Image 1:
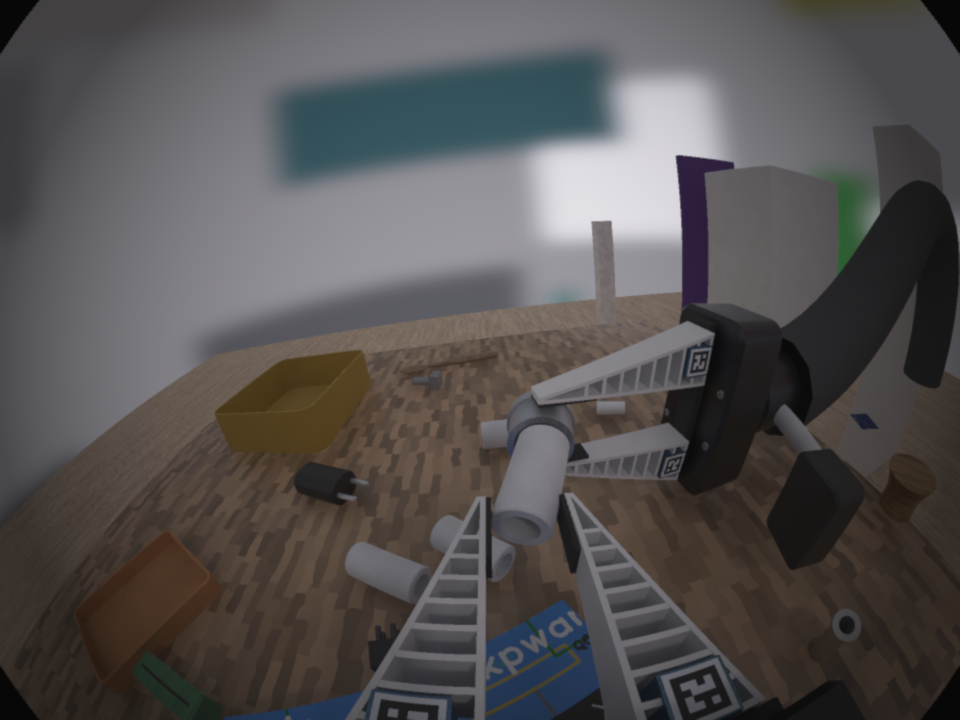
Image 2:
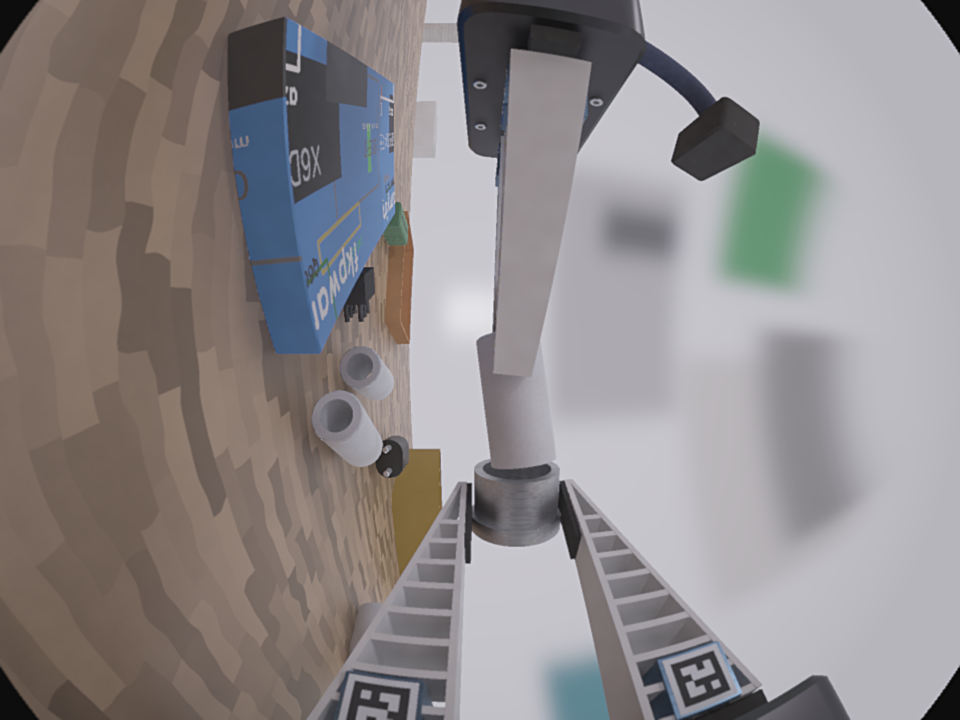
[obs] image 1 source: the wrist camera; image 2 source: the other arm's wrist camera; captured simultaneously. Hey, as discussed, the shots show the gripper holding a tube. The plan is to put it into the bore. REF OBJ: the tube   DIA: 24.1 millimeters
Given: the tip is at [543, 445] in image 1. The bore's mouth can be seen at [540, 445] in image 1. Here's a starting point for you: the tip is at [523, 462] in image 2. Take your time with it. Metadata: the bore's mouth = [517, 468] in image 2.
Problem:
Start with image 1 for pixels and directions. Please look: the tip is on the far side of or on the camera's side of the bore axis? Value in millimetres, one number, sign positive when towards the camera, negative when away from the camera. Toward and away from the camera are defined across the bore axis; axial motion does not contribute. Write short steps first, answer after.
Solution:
Image 1: tip at [543, 445], bore at [540, 445]
Image 2: tip at [523, 462], bore at [517, 468]
Let g be the gap along the axis, d the offset away from image 1's camera, and s the offset to the right in image 1
s ≈ 1.3 mm
In image 1 it looks -0.3 mm out along the axis: 0.59 g + 0.81 d - 0.01 s = -0.3
In image 2 it looks 2.2 mm out along the axis: 0.95 g - 0.05 d - 0.31 s = 2.2
Solving: g = 2.6 mm, d = -2.3 mm
Final answer: +2.3
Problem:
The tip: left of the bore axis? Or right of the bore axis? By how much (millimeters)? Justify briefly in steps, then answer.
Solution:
Tip at [543, 445], bore at [540, 445]
Gap along the axis ≈ 2.6 mm
Pushed straight in, it lands at [543, 441]
Its miss has a component of 2.8 px right
Scale that way ≈ 2.13 px/mm
Offset = 2.8 / 2.13 = 1.3 mm
Final answer: 1.3 mm right
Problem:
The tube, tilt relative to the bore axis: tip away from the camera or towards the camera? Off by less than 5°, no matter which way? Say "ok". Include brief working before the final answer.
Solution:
If it were straight, the tube would be seen about 36° from end-on
It's seen about 43° from end-on
Its rear end leans 43 - 36 = 7° away from the camera, so its tip points towards the camera
Final answer: Towards
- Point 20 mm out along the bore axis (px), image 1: [540, 473]
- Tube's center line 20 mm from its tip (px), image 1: [535, 476]
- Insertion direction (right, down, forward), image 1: [0.15, -0.37, 0.92]
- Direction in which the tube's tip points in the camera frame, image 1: [0.30, -0.48, 0.83]
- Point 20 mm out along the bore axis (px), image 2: [518, 415]
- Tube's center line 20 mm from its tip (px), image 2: [517, 408]
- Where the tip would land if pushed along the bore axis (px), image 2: [523, 468]
